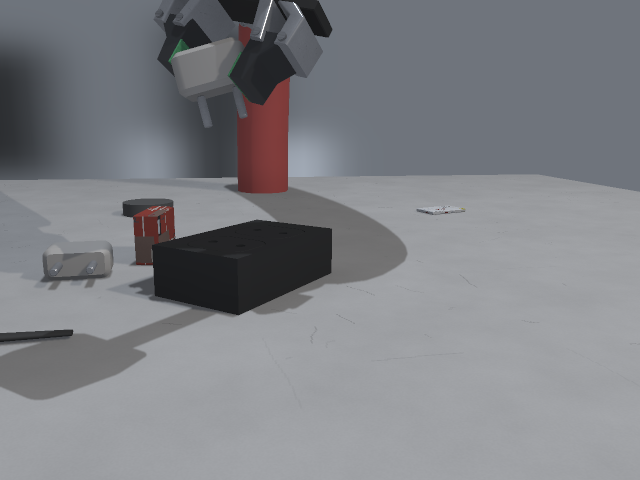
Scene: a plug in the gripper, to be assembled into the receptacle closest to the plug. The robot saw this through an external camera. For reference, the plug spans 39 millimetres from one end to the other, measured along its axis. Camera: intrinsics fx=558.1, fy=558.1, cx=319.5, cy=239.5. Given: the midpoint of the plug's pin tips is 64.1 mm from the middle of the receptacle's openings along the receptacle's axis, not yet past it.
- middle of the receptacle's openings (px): [226, 243]
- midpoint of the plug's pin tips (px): [226, 122]
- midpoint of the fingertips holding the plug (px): [209, 82]
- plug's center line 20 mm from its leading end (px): [216, 84]
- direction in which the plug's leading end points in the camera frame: [0.25, 0.97, 0.03]
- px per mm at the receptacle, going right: 1.9
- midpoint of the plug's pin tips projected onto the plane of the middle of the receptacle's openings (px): [229, 243]
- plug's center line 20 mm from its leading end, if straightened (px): [225, 82]

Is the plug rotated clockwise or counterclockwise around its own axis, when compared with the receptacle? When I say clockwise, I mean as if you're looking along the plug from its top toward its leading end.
counterclockwise

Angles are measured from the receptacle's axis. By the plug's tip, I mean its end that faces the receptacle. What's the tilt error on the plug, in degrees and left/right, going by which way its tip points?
13° right

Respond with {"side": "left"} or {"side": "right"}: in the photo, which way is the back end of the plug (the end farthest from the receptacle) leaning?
{"side": "left"}

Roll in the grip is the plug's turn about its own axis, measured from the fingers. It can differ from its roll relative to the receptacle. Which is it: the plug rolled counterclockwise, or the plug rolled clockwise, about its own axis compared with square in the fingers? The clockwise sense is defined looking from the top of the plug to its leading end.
counterclockwise

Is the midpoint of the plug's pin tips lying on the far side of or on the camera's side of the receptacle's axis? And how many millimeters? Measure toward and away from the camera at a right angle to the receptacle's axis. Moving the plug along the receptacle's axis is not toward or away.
Unclear from this view: somewhere between 4 mm to the camera's side and 7 mm to the far side. I'd look again from closer, or from another side.

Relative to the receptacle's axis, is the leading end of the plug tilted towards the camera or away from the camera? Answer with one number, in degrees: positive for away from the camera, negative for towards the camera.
-13

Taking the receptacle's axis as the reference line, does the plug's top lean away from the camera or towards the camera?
away
